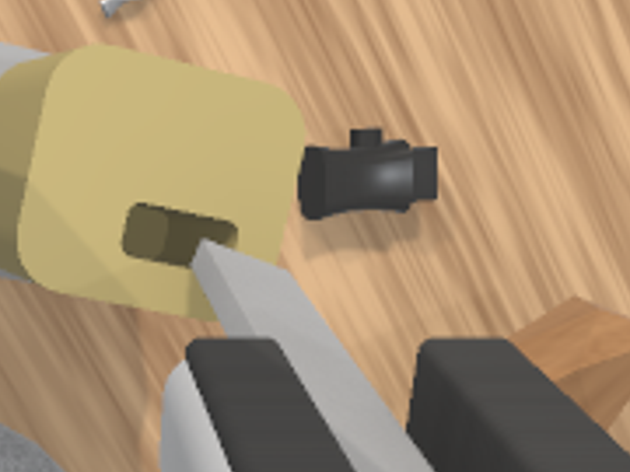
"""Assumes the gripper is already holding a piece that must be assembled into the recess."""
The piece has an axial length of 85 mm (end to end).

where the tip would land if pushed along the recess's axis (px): x=234, y=267
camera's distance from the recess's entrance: 20.5 cm
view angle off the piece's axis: 22 degrees

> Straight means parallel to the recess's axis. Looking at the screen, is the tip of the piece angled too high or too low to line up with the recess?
Too high

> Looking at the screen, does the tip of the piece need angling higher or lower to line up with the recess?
Lower
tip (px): x=239, y=268

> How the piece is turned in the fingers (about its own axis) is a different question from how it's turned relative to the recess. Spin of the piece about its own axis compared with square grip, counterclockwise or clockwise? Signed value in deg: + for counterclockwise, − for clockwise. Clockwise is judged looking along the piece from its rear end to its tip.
-21
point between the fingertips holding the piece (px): x=338, y=422

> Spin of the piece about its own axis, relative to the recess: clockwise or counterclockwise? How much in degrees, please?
clockwise, 8 degrees
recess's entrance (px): x=180, y=239
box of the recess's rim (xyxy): [118, 199, 241, 277]

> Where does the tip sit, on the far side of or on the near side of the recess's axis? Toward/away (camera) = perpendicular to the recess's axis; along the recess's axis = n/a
far side

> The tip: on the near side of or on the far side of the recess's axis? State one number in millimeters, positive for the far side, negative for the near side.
10.1

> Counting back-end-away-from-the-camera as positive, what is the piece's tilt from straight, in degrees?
-9 degrees

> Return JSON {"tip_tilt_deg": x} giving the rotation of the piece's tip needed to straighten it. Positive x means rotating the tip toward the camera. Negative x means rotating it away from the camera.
{"tip_tilt_deg": 9}
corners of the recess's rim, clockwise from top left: x=130, y=199, x=241, y=223, x=229, y=277, x=118, y=254

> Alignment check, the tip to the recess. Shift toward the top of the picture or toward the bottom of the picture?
up

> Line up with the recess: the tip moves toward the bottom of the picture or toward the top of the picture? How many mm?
up, 2.6 mm
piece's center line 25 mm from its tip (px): x=274, y=324
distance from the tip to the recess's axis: 10.4 mm
